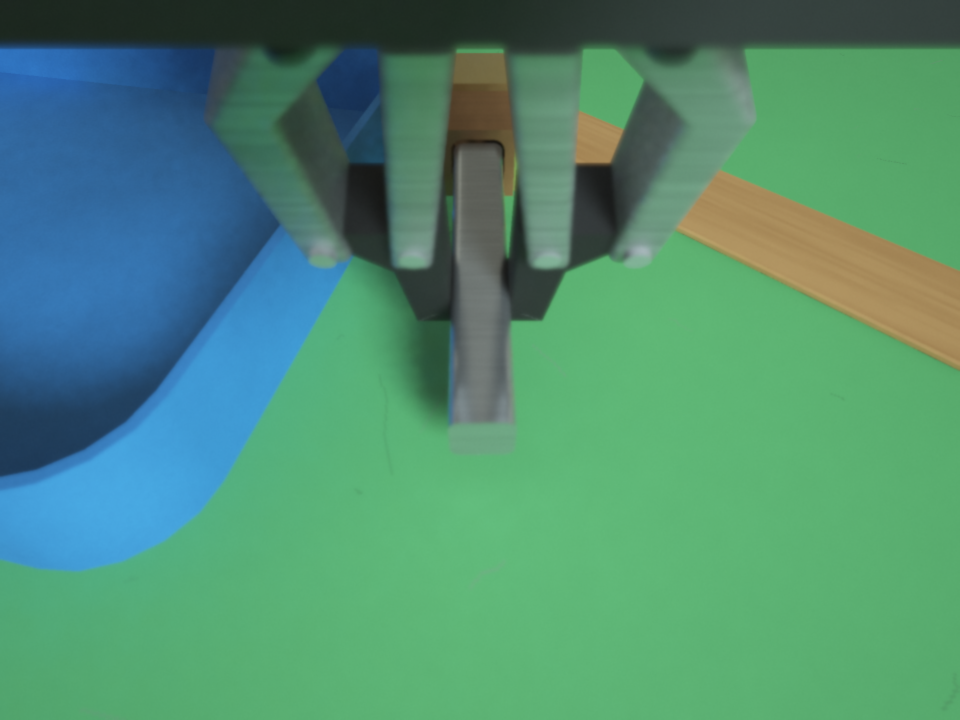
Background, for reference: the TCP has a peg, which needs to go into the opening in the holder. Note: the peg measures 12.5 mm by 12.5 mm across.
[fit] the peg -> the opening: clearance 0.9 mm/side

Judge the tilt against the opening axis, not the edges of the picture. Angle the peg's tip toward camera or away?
away

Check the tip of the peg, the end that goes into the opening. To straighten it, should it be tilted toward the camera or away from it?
Away from it

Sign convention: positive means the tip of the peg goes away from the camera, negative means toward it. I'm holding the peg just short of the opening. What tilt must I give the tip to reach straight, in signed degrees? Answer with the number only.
6.1

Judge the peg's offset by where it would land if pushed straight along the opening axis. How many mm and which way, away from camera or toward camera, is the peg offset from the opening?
0.6 mm toward the camera.

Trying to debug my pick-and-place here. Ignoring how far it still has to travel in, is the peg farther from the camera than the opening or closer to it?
Closer

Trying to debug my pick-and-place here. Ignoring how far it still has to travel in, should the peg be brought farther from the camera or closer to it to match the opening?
Farther
